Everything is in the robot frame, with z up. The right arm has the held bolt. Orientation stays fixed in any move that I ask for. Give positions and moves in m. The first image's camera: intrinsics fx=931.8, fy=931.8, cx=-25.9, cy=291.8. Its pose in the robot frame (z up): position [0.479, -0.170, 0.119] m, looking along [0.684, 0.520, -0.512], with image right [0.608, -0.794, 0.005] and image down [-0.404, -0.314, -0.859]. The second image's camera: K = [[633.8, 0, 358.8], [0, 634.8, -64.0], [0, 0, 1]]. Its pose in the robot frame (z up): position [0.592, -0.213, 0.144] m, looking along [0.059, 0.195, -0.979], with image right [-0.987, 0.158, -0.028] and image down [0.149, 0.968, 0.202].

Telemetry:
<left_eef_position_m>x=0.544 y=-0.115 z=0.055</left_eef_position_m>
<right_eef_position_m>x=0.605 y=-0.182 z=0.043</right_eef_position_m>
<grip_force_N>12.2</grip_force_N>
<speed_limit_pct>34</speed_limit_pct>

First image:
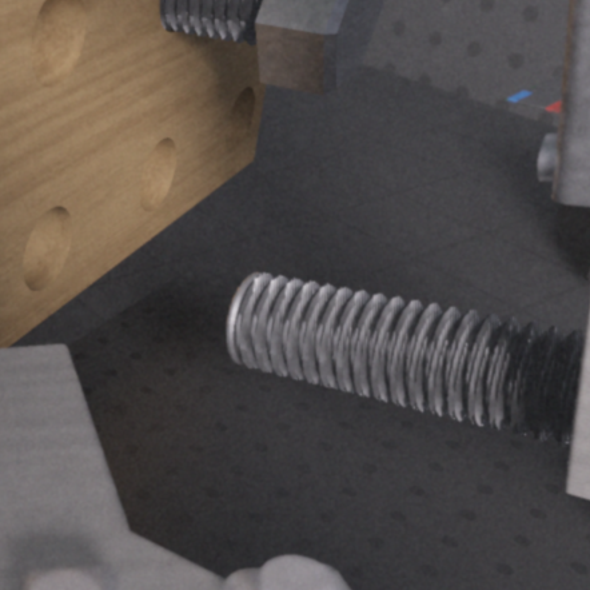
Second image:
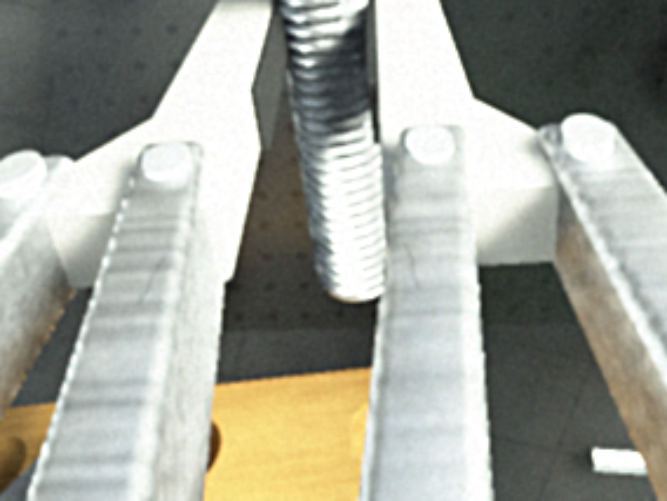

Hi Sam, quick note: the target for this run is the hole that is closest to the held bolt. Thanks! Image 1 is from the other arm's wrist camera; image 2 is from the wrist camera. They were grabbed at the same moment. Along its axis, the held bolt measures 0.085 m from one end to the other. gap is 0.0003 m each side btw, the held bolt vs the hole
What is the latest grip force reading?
12.2 N
